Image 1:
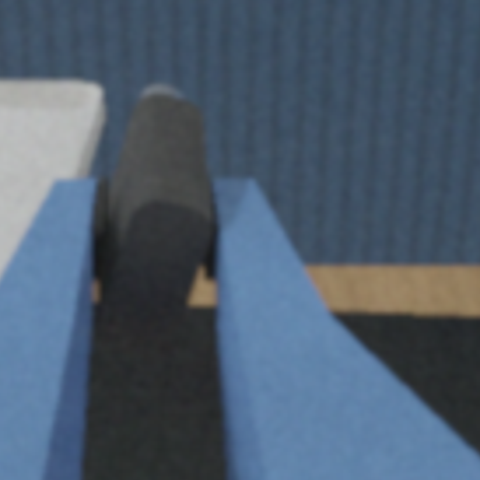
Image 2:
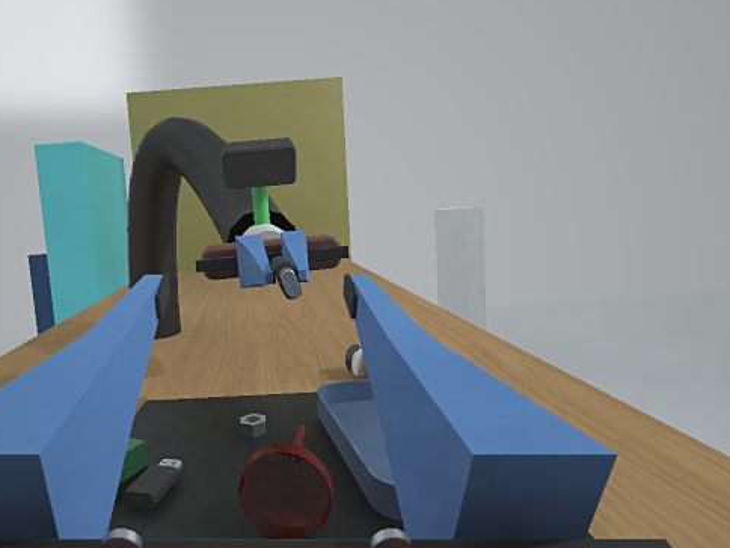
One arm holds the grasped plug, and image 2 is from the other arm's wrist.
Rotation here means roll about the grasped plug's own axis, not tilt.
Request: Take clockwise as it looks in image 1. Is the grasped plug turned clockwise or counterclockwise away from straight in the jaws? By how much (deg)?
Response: 16.1° clockwise
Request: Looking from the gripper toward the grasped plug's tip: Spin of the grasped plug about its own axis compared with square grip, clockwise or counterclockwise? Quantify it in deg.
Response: 16.1° clockwise
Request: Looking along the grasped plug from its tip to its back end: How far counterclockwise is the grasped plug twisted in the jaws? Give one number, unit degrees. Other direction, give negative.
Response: 16.1
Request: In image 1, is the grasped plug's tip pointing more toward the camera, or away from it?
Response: Away
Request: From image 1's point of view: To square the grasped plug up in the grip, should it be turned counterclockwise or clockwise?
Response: Counterclockwise
